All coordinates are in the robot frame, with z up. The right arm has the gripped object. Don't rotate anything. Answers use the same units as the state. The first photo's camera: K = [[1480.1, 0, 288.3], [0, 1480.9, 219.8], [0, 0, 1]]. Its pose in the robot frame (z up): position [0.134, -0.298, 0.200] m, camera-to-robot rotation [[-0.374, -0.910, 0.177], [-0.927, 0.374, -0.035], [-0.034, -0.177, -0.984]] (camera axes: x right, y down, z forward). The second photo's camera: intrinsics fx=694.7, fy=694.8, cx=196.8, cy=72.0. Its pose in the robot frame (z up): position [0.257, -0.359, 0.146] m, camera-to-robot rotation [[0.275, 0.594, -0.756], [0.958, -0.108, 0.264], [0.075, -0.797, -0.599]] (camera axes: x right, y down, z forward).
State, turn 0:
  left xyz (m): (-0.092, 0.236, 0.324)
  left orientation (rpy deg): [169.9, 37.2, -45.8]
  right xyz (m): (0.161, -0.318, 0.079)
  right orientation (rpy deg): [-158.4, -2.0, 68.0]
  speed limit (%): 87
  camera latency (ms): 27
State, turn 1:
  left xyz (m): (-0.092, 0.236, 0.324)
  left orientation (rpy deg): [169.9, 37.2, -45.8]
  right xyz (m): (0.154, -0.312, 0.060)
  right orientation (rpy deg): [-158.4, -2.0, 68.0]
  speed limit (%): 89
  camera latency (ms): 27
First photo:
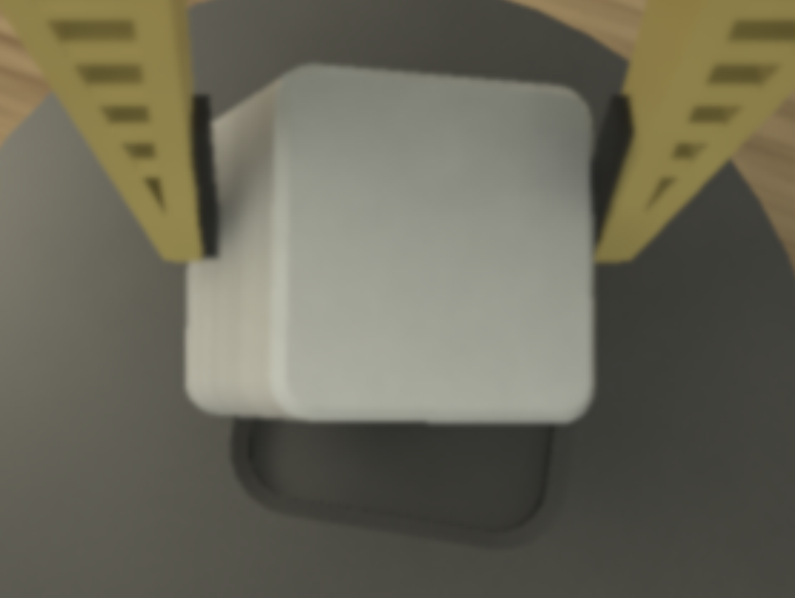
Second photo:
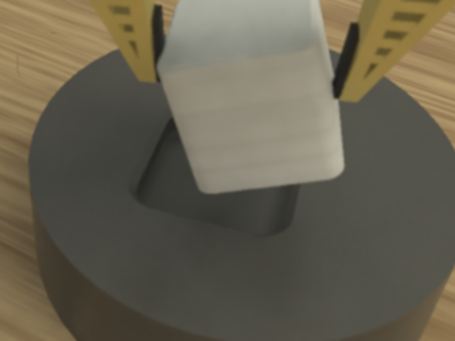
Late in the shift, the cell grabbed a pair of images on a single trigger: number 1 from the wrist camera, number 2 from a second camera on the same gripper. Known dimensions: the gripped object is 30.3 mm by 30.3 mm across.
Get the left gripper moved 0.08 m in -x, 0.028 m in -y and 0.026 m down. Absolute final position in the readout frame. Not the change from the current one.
(-0.172, 0.208, 0.298)
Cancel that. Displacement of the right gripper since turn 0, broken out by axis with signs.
(-0.007, 0.006, -0.019)
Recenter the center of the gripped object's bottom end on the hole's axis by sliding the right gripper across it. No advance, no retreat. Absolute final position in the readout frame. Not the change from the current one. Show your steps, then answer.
Now at (0.154, -0.312, 0.060)
Move by (-0.012, -0.006, 0.000)
x: 0.154 - 0.012 = 0.142
y: -0.312 - 0.006 = -0.318
z: 0.060 + 0.000 = 0.060
So: (0.142, -0.318, 0.060)
